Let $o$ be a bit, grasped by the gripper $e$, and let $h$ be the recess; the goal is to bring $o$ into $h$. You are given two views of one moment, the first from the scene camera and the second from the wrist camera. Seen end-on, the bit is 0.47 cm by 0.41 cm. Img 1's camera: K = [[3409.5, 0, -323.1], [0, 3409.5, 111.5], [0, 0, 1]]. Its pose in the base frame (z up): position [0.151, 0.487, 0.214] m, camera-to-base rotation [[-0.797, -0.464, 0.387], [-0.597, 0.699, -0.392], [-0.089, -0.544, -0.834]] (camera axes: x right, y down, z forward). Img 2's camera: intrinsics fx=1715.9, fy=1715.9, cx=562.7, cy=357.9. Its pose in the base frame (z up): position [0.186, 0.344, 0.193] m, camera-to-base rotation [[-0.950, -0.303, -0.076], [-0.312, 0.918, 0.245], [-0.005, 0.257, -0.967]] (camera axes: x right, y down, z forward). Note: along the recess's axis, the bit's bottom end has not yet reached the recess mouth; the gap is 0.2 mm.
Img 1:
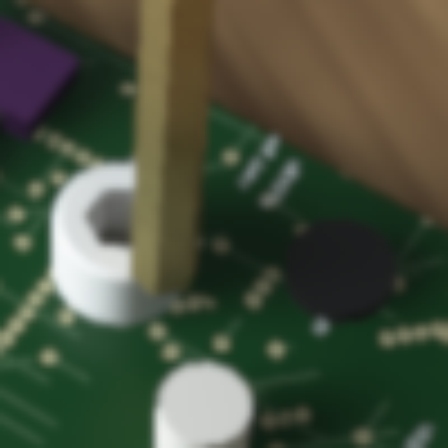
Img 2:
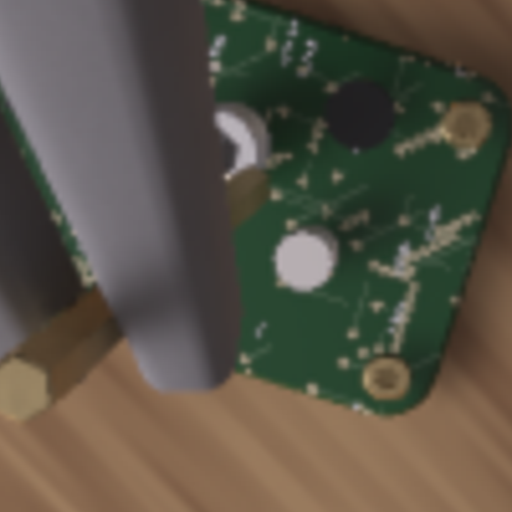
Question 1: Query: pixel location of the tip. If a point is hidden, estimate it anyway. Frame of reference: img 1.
(163, 270)

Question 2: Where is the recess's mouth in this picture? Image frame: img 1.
(122, 217)

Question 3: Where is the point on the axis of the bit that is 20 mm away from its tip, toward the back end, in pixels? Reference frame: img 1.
(172, 112)

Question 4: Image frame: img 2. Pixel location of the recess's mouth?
(215, 152)

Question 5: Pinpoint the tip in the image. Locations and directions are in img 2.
(251, 184)

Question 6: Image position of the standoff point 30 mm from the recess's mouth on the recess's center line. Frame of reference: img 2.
(148, 199)

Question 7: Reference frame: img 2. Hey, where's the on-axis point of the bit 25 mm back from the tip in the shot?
(203, 227)

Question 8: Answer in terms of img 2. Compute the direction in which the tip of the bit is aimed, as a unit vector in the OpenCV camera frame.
[0.00, -0.26, 0.97]

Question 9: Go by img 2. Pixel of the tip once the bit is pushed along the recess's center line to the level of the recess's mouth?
(251, 184)

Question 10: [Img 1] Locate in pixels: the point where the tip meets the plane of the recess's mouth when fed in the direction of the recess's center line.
(163, 271)

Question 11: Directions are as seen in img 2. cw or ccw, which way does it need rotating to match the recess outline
cw

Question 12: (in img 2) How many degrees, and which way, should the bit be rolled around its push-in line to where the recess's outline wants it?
19° clockwise.

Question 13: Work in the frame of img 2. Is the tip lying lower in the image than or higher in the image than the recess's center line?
lower

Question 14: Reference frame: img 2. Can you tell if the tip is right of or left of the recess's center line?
right
